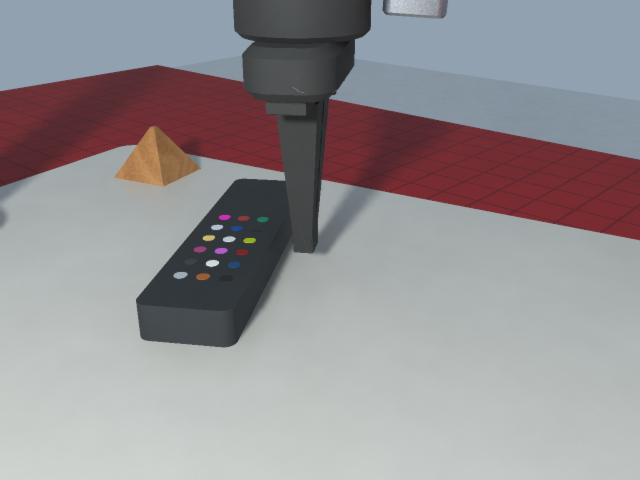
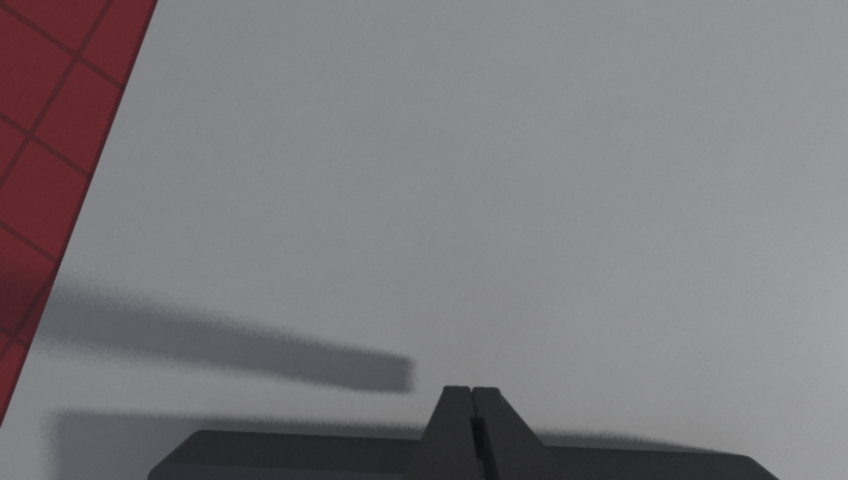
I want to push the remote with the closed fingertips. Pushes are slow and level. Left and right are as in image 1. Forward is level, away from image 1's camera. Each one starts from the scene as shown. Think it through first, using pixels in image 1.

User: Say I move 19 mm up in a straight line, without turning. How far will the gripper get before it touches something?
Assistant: Path of the gripper's tip: (305, 247) to (305, 217)
Height above the table: 12 mm to 31 mm
Nothing is in the way.
Answer: All the way

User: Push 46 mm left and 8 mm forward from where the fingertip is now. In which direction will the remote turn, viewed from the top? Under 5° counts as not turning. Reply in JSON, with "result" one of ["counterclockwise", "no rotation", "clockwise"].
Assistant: Center of mass: (235, 246)
Path: (305, 247) to (228, 242)
The line of the push goes through the center of mass.
That leaves almost no lever to turn it.
Answer: {"result": "no rotation"}

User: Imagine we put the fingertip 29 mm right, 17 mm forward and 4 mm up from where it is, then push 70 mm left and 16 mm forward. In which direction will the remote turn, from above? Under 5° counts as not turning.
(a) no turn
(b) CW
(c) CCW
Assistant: Center of mass: (235, 246)
Path: (355, 229) to (240, 220)
Looking along the push, its line passes 25 mm right of the center of mass.
Pushing on the right turns it counterclockwise.
Answer: c
